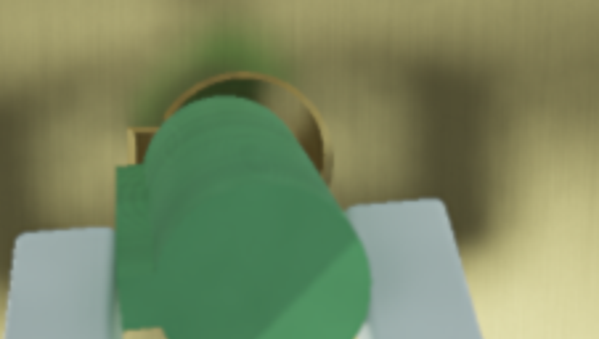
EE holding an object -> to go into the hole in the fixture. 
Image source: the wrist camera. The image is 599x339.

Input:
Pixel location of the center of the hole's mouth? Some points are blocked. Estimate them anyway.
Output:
[242, 162]
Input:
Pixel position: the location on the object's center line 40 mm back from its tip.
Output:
[255, 266]
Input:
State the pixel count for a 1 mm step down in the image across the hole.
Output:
7.0
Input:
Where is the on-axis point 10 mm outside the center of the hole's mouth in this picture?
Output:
[245, 178]
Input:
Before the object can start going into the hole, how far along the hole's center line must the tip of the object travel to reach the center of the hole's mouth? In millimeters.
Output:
Hard to tell from nearly end-on: probably 12 to 32 mm. A look from the side would help.
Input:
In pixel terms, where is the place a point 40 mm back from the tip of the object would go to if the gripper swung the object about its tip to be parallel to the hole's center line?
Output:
[230, 266]
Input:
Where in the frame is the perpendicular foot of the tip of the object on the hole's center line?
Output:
[246, 188]
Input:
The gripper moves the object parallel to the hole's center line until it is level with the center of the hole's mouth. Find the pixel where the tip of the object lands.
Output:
[221, 150]
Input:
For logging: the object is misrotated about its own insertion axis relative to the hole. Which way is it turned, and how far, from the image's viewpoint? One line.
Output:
counterclockwise 4 degrees
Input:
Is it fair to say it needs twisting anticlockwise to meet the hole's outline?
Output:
No
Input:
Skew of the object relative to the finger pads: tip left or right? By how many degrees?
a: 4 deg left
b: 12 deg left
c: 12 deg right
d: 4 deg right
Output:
a
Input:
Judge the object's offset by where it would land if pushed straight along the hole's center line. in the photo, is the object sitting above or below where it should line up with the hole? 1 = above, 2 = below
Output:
1
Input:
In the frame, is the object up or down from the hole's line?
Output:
It's up from the line in the frame.
